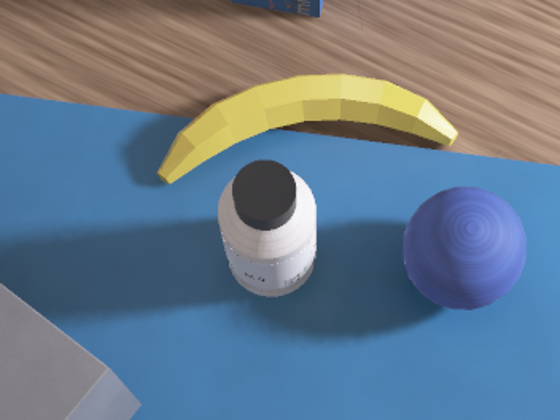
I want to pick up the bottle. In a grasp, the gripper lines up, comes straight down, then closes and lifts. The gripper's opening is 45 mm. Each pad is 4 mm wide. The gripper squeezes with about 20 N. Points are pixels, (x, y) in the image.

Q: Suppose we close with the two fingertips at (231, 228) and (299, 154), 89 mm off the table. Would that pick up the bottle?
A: Yes
